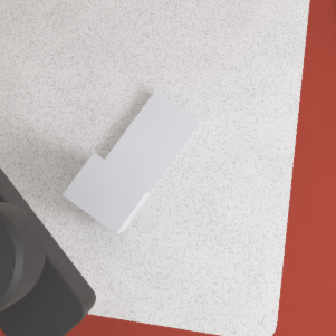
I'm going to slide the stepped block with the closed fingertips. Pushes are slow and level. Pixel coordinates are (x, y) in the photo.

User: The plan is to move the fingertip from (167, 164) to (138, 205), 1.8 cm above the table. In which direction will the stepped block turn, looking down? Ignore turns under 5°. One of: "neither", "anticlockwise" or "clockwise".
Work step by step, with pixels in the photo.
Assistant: In the photo, it goes mostly down.
The center of mass is at (120, 181).
The push's line passes right of the center of mass.
Pushing down, right of the center of mass, turns it clockwise.
Answer: clockwise
